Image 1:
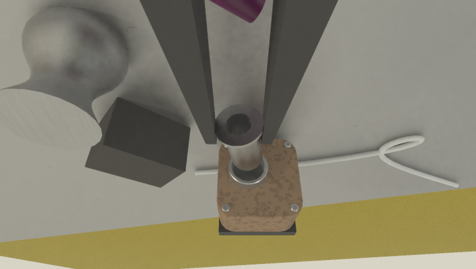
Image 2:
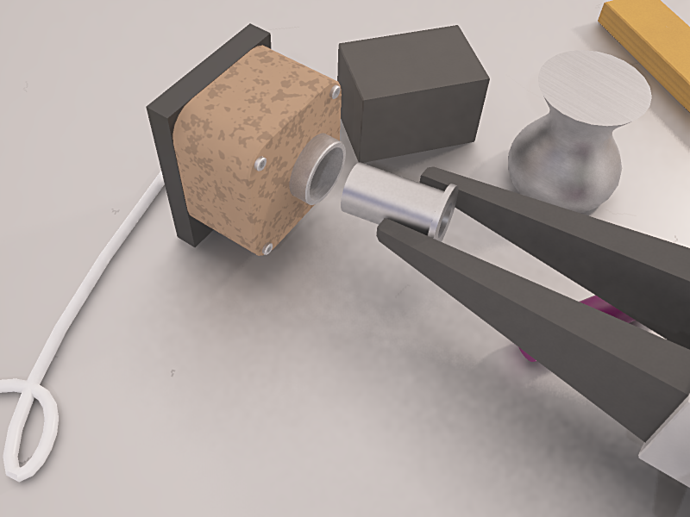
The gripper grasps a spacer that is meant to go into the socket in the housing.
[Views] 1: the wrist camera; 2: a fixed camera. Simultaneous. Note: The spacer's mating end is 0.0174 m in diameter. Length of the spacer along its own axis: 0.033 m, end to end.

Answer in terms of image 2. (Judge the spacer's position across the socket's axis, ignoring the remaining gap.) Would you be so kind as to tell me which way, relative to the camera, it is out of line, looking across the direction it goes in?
Away from the camera

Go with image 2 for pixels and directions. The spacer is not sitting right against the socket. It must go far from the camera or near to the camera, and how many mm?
Near to the camera, by 1.0 mm.

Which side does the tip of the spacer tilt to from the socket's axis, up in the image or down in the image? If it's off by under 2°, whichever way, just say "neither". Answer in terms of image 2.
down

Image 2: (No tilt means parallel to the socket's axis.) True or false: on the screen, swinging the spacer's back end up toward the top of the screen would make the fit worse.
True

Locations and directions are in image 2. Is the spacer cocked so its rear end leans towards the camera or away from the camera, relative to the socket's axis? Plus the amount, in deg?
away, 4°

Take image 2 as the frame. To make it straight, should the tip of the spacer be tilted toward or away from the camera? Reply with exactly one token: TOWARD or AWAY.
AWAY
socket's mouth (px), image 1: x=248, y=165
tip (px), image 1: x=247, y=156
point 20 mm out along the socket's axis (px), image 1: x=249, y=148
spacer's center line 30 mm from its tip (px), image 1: x=239, y=127
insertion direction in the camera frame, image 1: [0.00, 0.54, 0.84]
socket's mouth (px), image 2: x=326, y=174
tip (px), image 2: x=351, y=187
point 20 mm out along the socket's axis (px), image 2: x=376, y=200
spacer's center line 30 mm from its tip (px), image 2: x=436, y=217
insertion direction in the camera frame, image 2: [-0.83, -0.47, 0.31]
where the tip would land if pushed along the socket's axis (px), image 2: x=327, y=174
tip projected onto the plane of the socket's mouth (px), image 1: x=247, y=164
